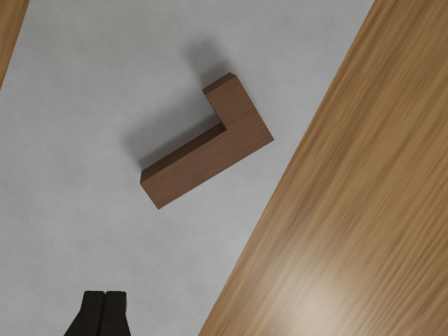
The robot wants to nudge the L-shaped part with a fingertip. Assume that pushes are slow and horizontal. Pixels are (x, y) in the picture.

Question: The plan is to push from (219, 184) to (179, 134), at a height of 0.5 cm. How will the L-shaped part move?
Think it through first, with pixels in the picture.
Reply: In the picture, it goes mostly up.
The center of mass is at (209, 143).
The push's line passes left of the center of mass.
Pushing up, left of the center of mass, turns it clockwise.
Answer: It slides, and turns clockwise by about 40° (seen from above).
